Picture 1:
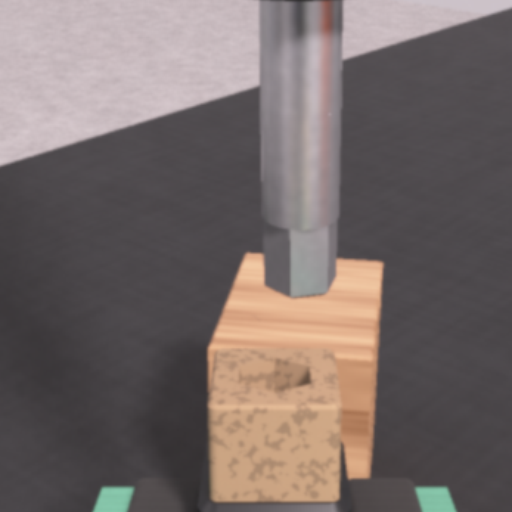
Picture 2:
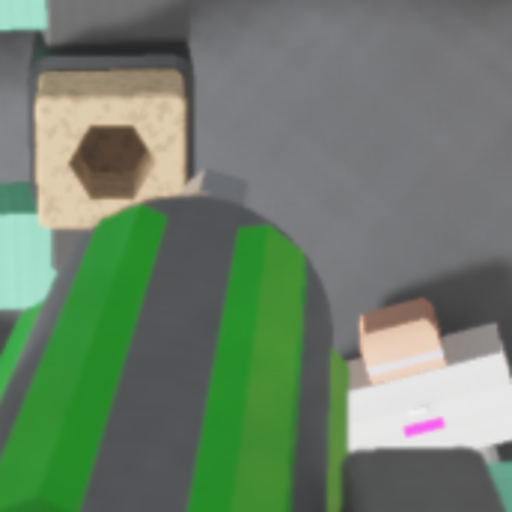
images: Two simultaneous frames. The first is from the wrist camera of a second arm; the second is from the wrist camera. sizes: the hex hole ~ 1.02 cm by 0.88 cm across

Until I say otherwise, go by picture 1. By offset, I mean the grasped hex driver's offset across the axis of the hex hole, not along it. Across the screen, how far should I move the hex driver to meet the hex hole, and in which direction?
3 mm to the left
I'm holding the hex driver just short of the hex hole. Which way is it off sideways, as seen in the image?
Right.
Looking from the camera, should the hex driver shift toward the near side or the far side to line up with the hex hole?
Near side
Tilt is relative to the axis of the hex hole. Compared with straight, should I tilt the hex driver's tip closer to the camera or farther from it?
Closer to the camera.
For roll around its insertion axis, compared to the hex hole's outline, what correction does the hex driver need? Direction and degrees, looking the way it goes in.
Counterclockwise 16°
